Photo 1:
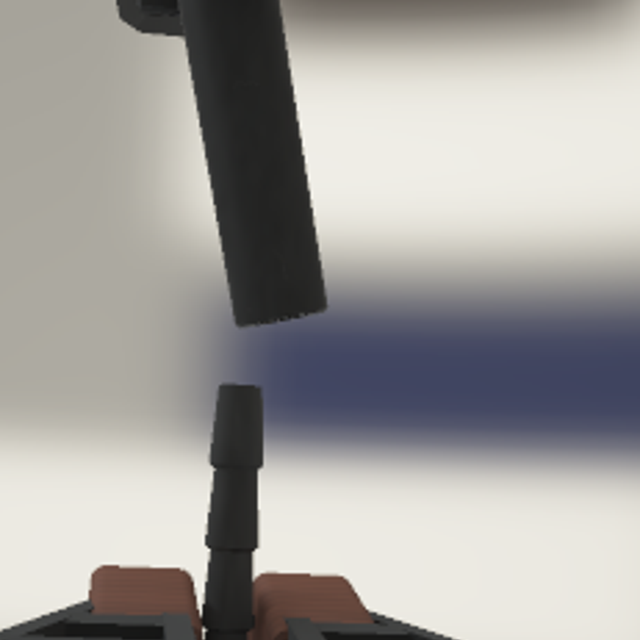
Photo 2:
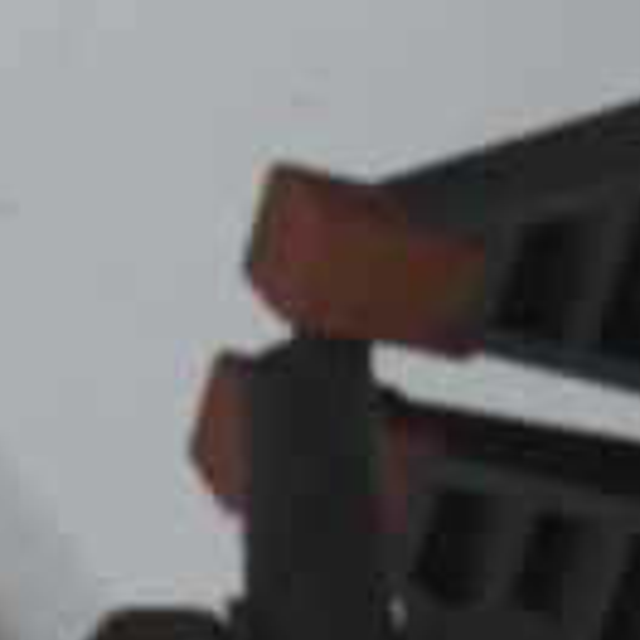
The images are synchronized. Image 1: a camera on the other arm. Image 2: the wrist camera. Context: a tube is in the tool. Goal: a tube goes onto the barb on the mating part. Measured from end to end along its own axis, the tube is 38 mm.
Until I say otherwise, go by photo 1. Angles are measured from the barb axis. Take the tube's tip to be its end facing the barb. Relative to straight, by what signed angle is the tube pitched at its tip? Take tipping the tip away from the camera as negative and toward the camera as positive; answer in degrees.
-6°
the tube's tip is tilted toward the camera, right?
no
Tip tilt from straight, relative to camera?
6° away from the camera.
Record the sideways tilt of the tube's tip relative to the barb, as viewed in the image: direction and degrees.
Right, 13°
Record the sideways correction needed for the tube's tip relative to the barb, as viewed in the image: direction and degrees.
Left, 13°
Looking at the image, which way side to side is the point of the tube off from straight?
Right
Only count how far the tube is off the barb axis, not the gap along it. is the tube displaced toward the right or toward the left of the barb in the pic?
toward the right
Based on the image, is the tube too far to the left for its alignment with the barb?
No
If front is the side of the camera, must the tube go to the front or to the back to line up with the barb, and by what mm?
To the front, 5.5 mm.
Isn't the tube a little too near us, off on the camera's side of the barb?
No
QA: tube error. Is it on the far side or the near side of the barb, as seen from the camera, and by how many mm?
Far side, 5.5 mm
